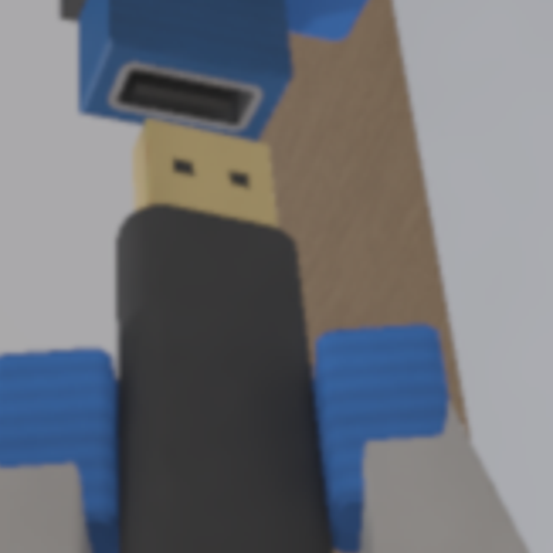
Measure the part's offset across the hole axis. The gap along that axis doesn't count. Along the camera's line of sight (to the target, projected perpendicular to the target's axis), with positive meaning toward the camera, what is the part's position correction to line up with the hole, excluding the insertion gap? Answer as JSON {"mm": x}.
{"mm": -1.1}

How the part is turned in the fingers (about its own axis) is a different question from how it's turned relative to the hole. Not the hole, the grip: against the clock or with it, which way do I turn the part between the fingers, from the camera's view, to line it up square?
against

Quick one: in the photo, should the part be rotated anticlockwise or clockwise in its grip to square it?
It should be rotated anticlockwise in its grip.

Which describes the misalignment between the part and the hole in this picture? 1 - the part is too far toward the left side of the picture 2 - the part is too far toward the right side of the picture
2

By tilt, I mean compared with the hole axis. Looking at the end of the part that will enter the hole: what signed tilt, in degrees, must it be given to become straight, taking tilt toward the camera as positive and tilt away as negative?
5°

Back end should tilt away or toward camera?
away

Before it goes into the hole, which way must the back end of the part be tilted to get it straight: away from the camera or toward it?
The back end must be tilted 5° away from the camera.
